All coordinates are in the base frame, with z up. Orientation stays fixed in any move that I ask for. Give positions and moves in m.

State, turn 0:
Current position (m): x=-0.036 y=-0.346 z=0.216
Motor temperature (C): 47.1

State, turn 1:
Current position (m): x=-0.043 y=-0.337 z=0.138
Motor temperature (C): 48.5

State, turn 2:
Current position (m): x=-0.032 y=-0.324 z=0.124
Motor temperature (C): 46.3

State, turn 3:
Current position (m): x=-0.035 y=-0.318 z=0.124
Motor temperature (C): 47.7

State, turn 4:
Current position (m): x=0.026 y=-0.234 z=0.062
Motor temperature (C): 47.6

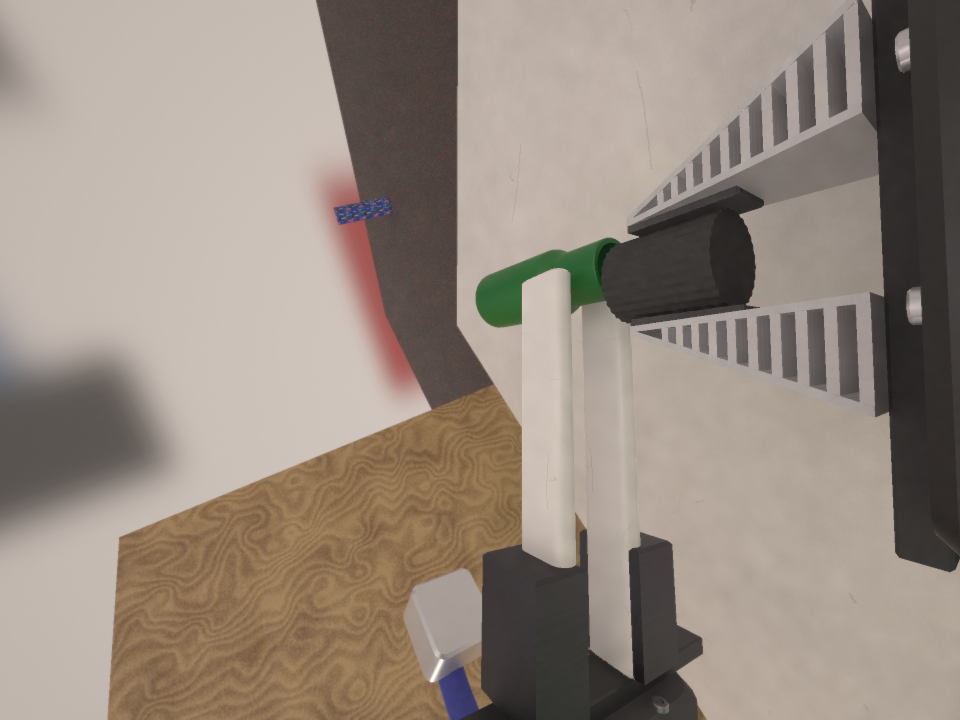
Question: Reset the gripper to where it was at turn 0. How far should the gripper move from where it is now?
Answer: x=-0.062 y=-0.112 z=0.154
